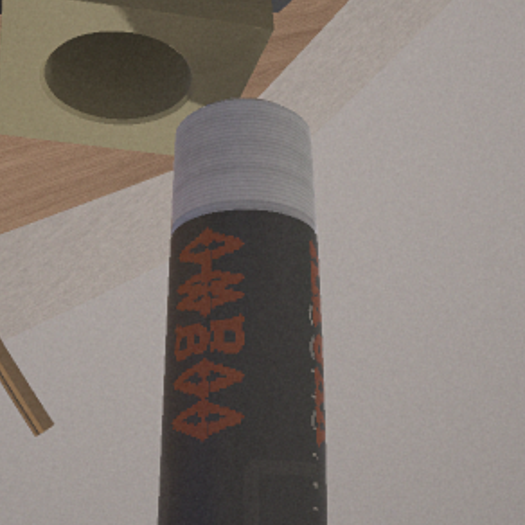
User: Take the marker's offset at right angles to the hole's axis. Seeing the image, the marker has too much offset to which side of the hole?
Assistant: The right
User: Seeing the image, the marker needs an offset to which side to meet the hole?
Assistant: The left
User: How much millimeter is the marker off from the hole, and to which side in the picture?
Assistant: 14.0 mm to the right
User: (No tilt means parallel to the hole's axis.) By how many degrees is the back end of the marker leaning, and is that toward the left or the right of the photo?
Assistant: 2°, toward the left.
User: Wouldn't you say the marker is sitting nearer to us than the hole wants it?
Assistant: No
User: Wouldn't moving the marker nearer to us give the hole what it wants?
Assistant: Yes
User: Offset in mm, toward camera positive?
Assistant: -1.4 mm
